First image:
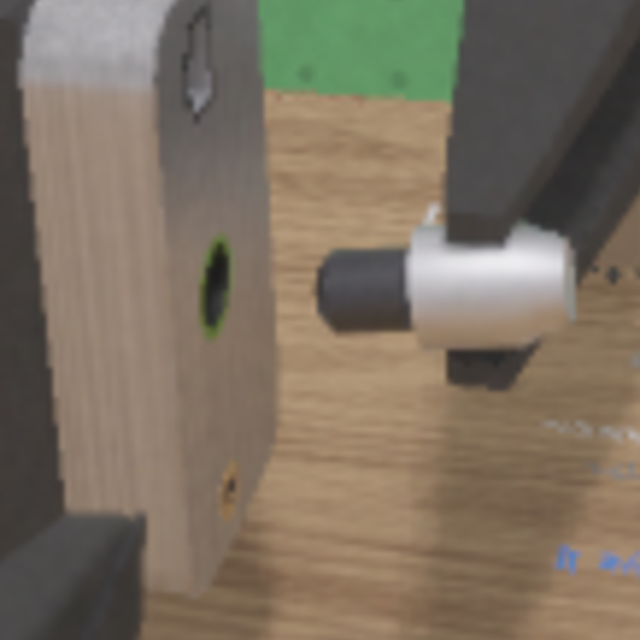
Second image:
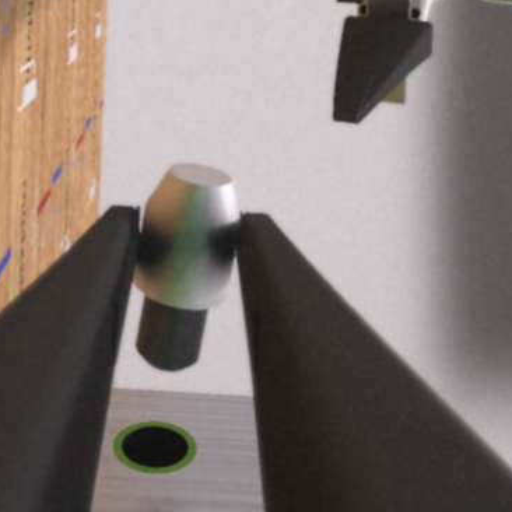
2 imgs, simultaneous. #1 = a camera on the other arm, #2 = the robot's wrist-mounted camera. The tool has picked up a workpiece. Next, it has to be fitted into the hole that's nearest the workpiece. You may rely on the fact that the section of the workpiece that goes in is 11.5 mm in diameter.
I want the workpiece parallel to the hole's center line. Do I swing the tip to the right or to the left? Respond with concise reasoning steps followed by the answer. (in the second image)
Tip at (165, 358)
30 mm back along its center line: (196, 197)
If it were straight, that would be at (173, 191)
The difference has a component of 22.9 px to the right
At about 5.8 px/mm, that's 22.9 / 5.8 = 3.9 mm
Its back end leans asin(3.9 / 30) = 7° that way, so its tip points to the left
Final answer: right

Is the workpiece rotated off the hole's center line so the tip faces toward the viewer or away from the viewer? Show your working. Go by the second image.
Tip at (165, 358)
30 mm back along its center line: (196, 197)
If it were straight, that would be at (173, 191)
The difference has a component of 2.8 px toward the viewer
At about 1.75 px/mm, that's 2.8 / 1.75 = 1.6 mm
Its back end leans asin(1.6 / 30) = 3° that way, so its tip points away from the viewer
Final answer: away

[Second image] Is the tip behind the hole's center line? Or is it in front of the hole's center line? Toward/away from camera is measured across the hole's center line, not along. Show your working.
The second image: tip at (165, 358), hole at (154, 446)
The first image: tip at (323, 293), hole at (215, 286)
Let g be the gap along the axis, d the offset away from the second image's camera, and s the offset to the right in the second image
s ≈ 1.2 mm
In the second image it looks 13.6 mm out along the axis: 0.84 g + 0.54 d = 13.6
In the first image it looks 14.7 mm out along the axis: 0.96 g - 0.24 d - 0.16 s = 14.7
Solving: g = 15.7 mm, d = 0.8 mm
Final answer: behind

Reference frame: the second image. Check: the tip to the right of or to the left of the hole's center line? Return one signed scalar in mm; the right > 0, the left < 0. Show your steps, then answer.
Tip at (165, 358), hole at (154, 446)
Gap along the axis ≈ 15.8 mm
Pushed straight in, it lands at (161, 444)
Its miss has a component of 6.5 px to the right
Scale that way ≈ 5.64 px/mm
Offset = 6.5 / 5.64 = 1.2 mm
Final answer: 1.2
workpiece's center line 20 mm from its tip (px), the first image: (465, 285)
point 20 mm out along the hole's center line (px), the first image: (354, 300)
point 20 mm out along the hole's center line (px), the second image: (160, 336)
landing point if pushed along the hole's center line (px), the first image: (213, 282)

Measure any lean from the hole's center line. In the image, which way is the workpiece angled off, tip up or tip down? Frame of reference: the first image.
Tip down

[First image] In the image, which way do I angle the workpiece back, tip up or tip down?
Tip up

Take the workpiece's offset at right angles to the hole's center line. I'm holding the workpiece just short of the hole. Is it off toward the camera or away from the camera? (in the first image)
It's off toward the camera.

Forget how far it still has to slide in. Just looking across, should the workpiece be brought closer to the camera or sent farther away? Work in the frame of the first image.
farther away
